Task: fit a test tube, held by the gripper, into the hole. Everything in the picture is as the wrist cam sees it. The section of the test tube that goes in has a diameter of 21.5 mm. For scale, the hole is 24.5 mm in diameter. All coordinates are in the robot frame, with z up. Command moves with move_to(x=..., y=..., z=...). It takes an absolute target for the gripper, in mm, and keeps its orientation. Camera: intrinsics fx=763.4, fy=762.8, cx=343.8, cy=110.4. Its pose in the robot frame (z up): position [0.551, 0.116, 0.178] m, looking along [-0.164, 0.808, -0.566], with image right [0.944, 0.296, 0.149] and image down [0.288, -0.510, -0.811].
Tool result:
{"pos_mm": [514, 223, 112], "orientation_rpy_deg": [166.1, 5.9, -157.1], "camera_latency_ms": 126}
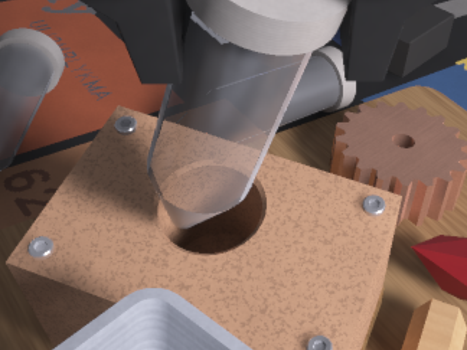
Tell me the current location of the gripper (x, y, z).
[514, 223, 112]

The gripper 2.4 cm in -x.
move_to(x=490, y=223, z=112)

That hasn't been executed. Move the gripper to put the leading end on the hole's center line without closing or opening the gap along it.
move_to(x=515, y=232, z=115)
